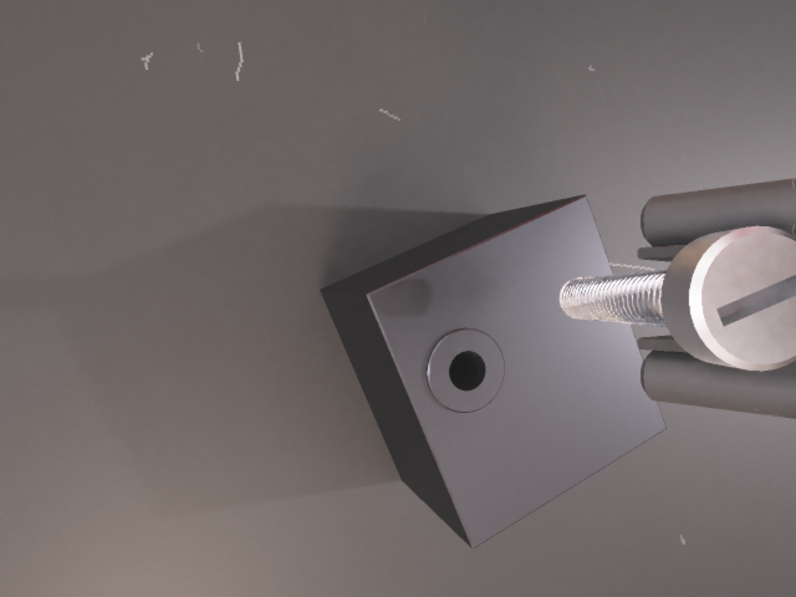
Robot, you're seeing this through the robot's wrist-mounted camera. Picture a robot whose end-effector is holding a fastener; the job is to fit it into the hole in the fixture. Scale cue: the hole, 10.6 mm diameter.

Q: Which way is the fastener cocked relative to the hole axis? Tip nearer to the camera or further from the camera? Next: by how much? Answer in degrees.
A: 15.2 deg further
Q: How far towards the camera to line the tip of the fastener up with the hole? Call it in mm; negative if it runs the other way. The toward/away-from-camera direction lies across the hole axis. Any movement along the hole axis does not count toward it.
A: 15
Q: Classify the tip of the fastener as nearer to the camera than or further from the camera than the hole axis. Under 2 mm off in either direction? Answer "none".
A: further
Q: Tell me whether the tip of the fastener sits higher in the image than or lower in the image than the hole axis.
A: higher
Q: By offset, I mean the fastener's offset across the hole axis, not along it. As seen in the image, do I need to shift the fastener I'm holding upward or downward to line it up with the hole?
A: downward
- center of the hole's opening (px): x=467, y=370
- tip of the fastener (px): x=578, y=298
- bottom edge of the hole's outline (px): x=464, y=390
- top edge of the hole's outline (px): x=471, y=351
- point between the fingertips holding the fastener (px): x=654, y=298
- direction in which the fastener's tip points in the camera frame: [-0.06, 0.00, 1.00]
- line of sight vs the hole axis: 26.6 deg
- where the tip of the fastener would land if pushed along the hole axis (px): x=531, y=295
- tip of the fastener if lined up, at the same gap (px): x=506, y=384
